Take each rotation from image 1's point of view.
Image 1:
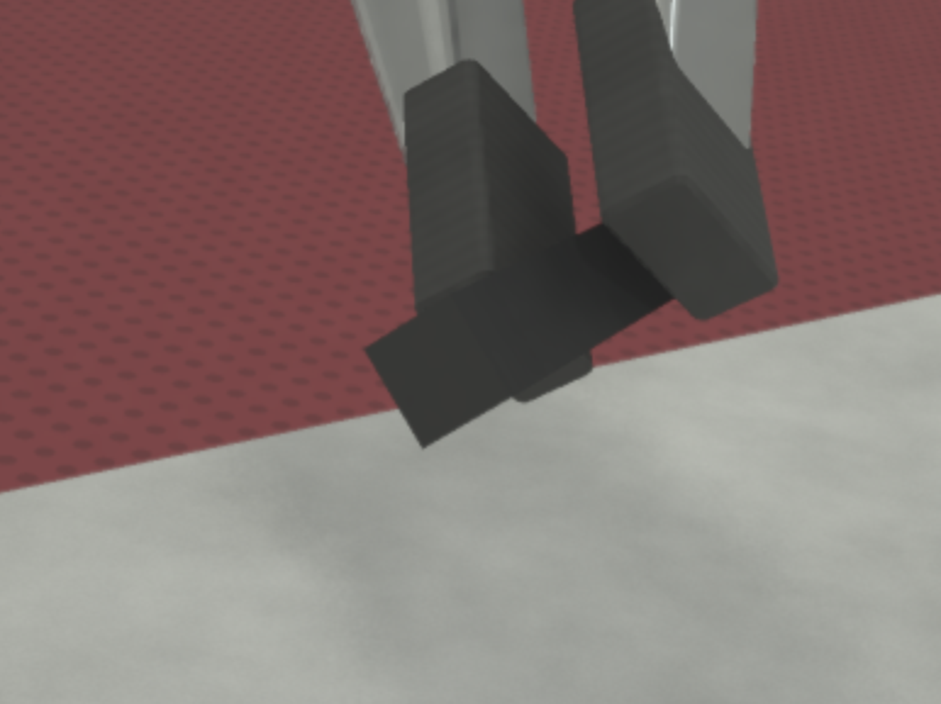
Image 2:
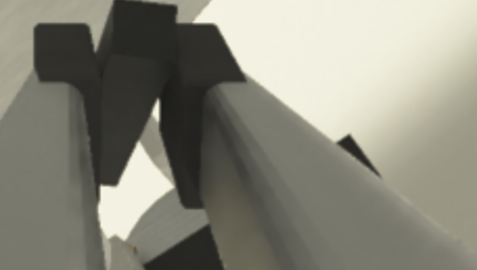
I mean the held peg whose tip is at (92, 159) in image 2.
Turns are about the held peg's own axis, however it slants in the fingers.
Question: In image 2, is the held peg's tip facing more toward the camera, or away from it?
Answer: Away
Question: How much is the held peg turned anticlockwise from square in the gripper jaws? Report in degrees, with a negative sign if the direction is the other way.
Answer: 5.0
